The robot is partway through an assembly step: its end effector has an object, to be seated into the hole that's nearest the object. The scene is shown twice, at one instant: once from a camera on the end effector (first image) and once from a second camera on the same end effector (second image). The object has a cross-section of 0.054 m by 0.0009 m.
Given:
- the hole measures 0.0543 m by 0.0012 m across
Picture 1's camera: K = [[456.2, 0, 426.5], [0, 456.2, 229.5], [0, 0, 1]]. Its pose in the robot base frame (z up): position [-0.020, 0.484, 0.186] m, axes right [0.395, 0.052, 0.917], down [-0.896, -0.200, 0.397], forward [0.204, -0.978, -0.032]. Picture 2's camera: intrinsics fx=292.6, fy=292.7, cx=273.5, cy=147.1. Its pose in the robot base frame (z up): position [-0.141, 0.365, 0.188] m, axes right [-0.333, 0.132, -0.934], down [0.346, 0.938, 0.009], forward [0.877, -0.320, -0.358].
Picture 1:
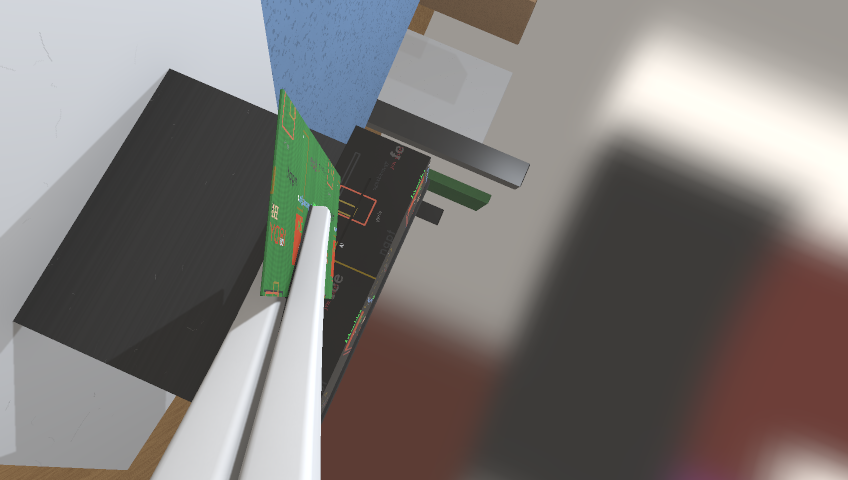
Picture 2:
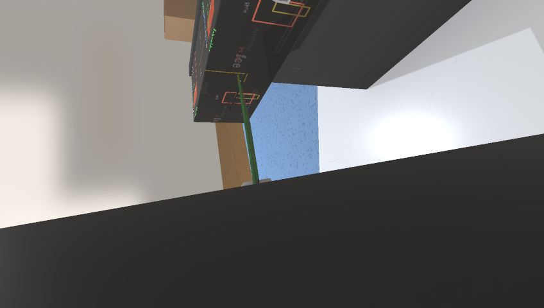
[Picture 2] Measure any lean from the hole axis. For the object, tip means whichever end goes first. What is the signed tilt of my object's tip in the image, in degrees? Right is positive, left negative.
-2.0°
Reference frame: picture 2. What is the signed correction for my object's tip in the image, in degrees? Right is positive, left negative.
2.0°
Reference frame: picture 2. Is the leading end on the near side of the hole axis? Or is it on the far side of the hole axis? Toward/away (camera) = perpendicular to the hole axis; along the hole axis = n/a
near side
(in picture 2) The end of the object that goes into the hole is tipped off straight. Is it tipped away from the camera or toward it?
away
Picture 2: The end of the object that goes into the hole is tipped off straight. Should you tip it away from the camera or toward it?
toward
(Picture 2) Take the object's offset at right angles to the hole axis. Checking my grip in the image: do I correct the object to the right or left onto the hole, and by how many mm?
Left, 2.1 mm
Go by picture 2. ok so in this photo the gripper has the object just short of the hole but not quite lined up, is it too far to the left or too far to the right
too far to the right
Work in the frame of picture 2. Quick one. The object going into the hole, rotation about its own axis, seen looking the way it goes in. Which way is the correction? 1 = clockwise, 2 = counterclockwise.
1
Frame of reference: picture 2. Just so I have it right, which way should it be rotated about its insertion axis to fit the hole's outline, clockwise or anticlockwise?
Clockwise
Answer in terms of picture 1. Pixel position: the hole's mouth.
(346, 228)
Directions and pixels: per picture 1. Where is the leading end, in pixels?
(335, 236)
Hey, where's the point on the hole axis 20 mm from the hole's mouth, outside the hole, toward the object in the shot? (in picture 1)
(340, 218)
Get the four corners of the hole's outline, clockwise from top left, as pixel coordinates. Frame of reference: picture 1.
(368, 179), (370, 180), (322, 279), (320, 278)
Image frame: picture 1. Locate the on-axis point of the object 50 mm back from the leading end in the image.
(307, 215)
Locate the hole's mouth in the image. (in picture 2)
(239, 88)
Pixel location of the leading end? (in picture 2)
(244, 102)
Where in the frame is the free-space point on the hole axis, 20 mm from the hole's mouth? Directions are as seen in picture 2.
(242, 118)
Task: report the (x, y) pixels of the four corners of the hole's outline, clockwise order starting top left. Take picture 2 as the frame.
(249, 63), (251, 63), (231, 108), (229, 108)
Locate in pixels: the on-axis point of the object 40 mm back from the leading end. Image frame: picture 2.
(254, 168)
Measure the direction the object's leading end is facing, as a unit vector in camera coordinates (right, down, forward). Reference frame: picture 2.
[-0.17, -0.92, 0.36]
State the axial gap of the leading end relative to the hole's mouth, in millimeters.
13.1 mm
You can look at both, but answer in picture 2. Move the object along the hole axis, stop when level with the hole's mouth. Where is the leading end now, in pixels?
(242, 82)
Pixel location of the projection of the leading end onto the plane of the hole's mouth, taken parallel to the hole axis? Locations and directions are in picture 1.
(339, 241)
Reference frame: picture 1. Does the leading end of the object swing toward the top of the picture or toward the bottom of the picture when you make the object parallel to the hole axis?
down
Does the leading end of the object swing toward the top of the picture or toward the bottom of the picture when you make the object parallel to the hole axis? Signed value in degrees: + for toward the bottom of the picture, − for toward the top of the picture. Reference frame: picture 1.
2.5
